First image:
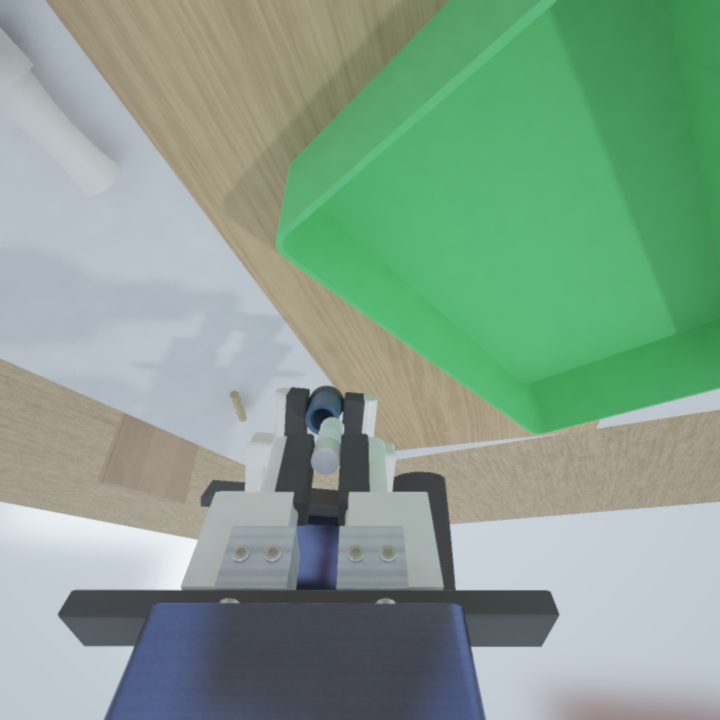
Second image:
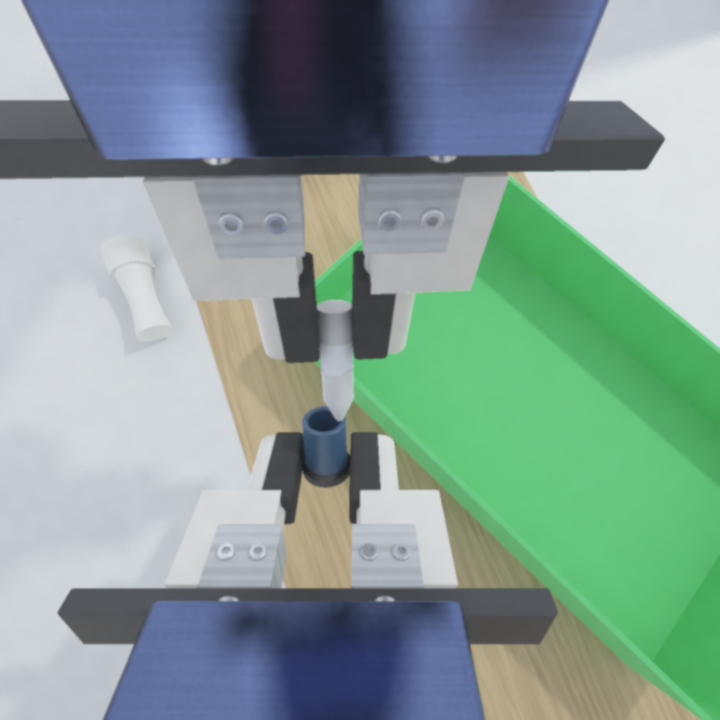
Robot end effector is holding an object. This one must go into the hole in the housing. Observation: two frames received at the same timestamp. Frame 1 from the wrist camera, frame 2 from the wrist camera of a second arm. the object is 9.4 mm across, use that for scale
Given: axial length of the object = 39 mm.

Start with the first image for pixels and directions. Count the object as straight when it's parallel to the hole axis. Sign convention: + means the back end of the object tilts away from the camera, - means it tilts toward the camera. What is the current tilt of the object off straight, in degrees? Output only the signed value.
-2
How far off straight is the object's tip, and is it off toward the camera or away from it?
2°, away from the camera
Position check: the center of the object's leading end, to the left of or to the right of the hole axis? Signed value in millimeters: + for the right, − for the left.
5.0
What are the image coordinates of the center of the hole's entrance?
[322, 420]
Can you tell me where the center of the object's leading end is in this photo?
[334, 421]
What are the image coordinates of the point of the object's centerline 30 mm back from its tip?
[327, 450]
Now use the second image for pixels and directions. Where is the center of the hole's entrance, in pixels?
[323, 419]
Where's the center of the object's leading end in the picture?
[339, 418]
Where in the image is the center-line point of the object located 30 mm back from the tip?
[335, 335]
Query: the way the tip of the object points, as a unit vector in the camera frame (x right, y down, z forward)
[0.01, 0.86, 0.51]
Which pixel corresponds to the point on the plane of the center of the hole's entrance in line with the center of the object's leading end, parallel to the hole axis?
[339, 419]
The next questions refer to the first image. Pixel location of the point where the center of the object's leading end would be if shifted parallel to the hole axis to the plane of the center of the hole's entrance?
[334, 421]
